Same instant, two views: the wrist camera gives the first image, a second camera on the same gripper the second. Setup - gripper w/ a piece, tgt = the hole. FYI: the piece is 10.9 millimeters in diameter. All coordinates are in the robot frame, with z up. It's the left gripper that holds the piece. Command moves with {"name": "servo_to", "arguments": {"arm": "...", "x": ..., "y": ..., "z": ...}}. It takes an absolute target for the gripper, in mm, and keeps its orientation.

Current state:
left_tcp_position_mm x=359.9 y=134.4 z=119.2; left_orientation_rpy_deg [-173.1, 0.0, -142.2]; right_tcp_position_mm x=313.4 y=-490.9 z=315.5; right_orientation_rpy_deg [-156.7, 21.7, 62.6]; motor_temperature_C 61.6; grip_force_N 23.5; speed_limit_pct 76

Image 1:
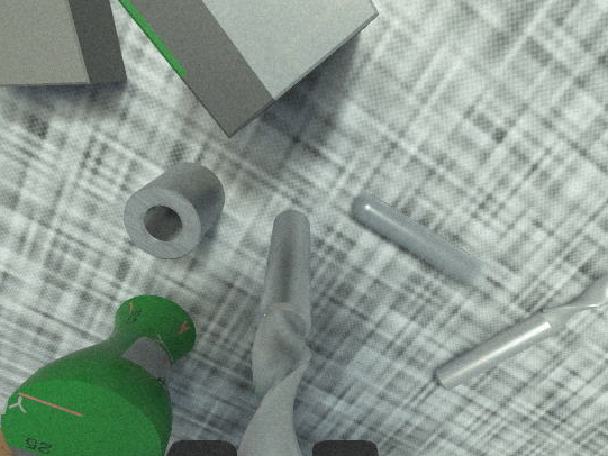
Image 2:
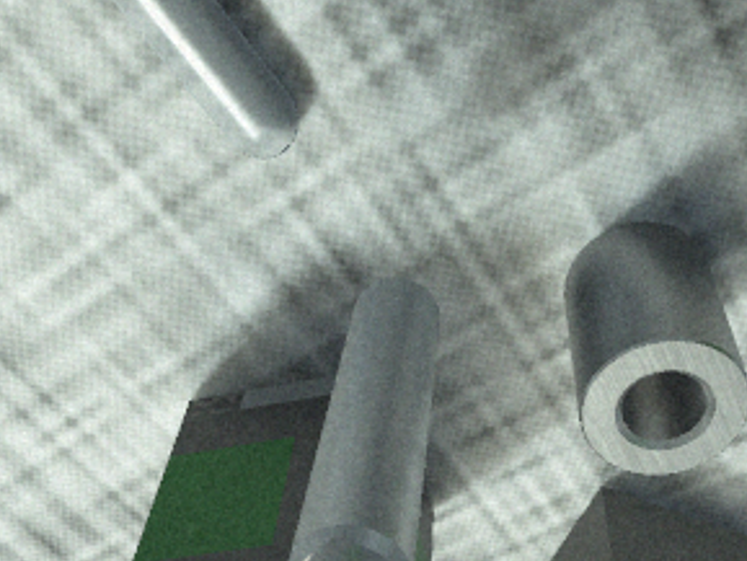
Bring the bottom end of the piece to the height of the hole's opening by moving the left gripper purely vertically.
{"name": "servo_to", "arguments": {"arm": "left", "x": 359.9, "y": 134.4, "z": 117.6}}
